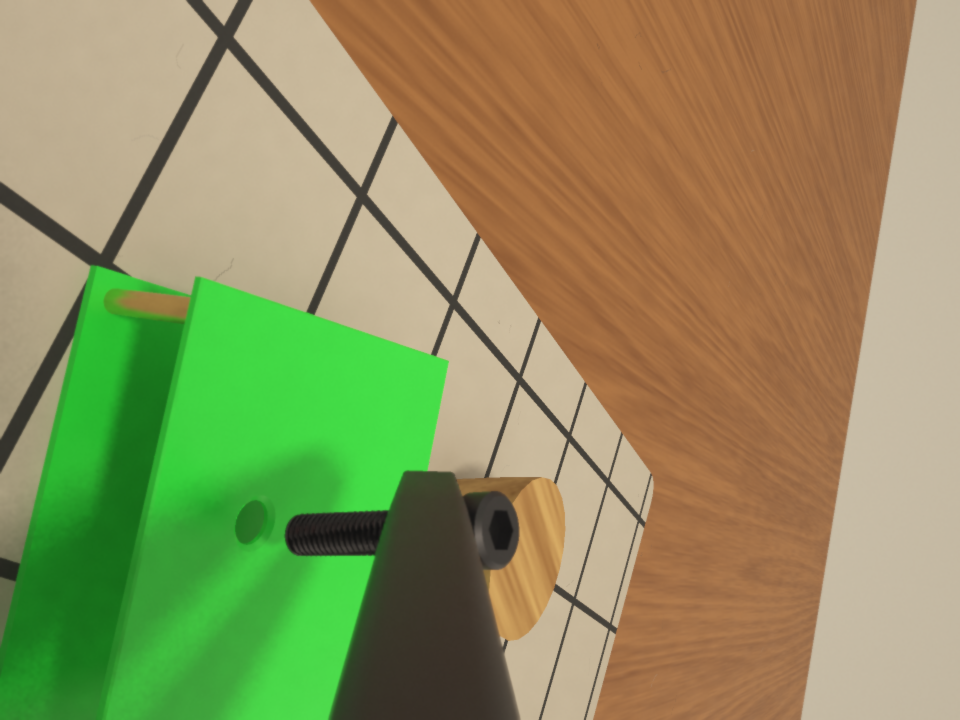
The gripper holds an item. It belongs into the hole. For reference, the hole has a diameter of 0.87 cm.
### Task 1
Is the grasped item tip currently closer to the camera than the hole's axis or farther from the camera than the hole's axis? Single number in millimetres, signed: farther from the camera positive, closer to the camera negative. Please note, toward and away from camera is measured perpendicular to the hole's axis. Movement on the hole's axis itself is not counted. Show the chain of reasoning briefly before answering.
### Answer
Tip at (299, 534), hole at (255, 523)
Gap along the axis ≈ 10.2 mm
Pushed straight in, it lands at (259, 523)
Its miss has a component of 3.5 px farther from the camera
Scale that way ≈ 3.47 px/mm
Offset = 3.5 / 3.47 = 1.0 mm
Final answer: 1.0

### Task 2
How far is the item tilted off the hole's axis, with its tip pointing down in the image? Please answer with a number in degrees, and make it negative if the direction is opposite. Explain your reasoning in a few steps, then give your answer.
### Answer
Tip at (299, 534)
30 mm back along its center line: (424, 531)
If it were straight, that would be at (432, 573)
The difference has a component of 37.0 px up in the image
At about 6.02 px/mm, that's 37.0 / 6.02 = 6.1 mm
Its back end leans asin(6.1 / 30) = 12° that way, so its tip points down in the image
Final answer: 12

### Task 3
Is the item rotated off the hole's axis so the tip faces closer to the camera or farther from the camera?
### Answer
farther

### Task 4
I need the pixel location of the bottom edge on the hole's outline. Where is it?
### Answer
(247, 545)

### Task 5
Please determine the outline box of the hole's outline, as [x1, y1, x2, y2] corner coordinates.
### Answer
[238, 501, 271, 545]

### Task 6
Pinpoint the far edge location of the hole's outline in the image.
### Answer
(269, 527)

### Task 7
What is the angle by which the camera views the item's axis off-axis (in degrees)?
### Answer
44

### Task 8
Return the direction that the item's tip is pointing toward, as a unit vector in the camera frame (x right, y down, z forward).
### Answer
[-0.82, 0.13, 0.56]

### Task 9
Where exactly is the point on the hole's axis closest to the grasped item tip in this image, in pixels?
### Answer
(295, 535)
